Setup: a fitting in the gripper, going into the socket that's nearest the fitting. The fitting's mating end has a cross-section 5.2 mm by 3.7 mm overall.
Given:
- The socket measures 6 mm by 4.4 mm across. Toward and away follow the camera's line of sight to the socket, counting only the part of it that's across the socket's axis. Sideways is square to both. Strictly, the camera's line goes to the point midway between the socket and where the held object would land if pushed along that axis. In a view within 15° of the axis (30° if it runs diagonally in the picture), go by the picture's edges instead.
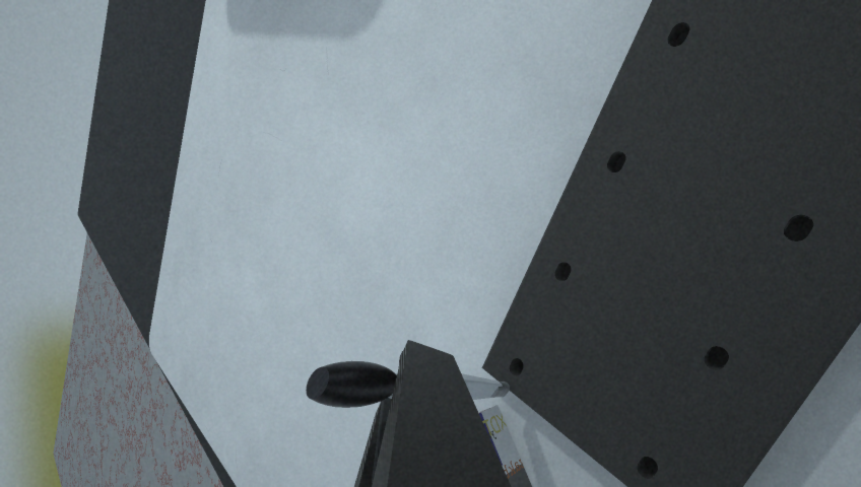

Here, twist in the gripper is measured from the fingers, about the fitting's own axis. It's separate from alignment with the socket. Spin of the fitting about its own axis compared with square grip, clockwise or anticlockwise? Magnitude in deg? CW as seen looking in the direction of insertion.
Clockwise, 4 deg

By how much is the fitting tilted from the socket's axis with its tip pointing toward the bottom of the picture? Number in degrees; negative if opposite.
9

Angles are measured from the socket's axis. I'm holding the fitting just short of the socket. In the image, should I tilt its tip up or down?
Up

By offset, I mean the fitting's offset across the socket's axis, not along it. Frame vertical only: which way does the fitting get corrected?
Toward the top

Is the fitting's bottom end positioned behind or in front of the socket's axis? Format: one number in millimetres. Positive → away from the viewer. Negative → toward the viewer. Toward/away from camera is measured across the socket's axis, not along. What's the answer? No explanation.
7.4

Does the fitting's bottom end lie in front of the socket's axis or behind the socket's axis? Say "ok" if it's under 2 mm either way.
Behind

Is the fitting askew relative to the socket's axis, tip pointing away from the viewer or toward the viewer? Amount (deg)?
Away, 14 deg

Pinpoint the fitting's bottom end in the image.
[503, 389]

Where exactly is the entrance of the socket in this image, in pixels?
[516, 367]

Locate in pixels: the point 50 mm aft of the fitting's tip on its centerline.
[419, 386]

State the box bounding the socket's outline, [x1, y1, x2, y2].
[509, 358, 523, 376]

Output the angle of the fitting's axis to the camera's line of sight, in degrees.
23 deg

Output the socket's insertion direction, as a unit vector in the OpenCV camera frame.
[0.65, 0.03, 0.76]

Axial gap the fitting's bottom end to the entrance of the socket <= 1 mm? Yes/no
Yes

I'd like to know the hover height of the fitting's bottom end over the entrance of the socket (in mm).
0.9 mm

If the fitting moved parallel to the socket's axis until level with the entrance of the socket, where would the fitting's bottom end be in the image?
[504, 388]
